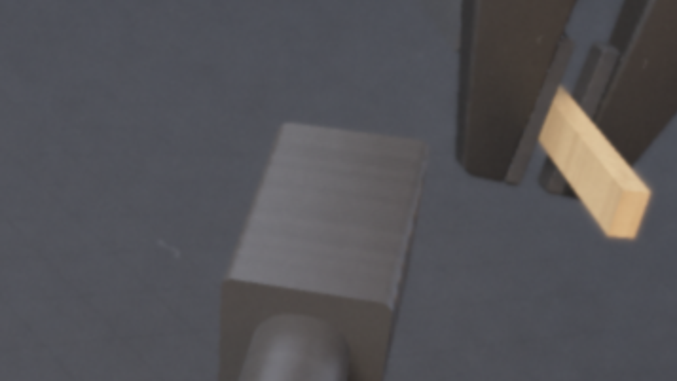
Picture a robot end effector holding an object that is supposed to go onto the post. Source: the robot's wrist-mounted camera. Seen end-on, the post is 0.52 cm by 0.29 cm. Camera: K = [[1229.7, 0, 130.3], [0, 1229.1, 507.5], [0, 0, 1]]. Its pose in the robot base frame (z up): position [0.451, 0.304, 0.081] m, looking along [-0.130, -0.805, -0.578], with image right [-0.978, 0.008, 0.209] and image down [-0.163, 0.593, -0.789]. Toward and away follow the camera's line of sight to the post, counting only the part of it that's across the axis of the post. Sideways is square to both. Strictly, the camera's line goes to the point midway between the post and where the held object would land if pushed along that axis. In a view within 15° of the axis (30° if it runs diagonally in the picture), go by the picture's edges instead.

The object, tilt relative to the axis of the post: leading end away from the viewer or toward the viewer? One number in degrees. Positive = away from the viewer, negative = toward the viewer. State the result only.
-1
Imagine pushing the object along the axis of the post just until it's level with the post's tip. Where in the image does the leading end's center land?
[340, 187]
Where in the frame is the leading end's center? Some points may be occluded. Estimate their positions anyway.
[345, 202]
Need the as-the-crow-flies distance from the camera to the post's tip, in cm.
14.5 cm
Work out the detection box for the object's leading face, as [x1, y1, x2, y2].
[270, 119, 431, 278]
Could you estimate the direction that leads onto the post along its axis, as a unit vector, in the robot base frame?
[0.00, -1.00, 0.02]
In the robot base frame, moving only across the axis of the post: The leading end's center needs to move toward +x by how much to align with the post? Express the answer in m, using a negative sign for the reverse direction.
-0.031
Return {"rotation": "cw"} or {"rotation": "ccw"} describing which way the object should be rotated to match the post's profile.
{"rotation": "cw"}
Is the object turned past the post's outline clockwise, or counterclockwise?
counterclockwise
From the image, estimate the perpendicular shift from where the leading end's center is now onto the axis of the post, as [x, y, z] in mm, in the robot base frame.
[-31.0, 0.1, 3.5]
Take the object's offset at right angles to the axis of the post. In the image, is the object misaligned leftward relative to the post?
Yes
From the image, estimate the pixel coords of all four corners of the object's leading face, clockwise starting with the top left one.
[279, 119], [431, 139], [407, 278], [270, 257]
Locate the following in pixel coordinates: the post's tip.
[628, 214]
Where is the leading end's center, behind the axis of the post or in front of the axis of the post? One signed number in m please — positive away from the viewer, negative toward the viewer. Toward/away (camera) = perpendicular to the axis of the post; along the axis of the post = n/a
-0.021
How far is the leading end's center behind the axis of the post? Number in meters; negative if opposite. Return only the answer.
-0.021
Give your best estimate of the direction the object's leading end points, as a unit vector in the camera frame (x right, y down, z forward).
[0.28, -0.75, 0.60]
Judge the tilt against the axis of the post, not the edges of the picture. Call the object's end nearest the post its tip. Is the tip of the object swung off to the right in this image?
Yes.
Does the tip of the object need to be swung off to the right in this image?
No.
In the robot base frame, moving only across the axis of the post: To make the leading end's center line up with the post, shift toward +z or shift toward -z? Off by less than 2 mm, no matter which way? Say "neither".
+z
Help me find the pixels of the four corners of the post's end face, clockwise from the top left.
[623, 190], [650, 192], [634, 237], [607, 235]
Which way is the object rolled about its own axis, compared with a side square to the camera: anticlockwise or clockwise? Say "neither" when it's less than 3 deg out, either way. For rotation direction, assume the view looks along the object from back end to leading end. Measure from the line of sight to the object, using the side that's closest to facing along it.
Anticlockwise
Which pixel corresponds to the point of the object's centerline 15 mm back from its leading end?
[318, 296]
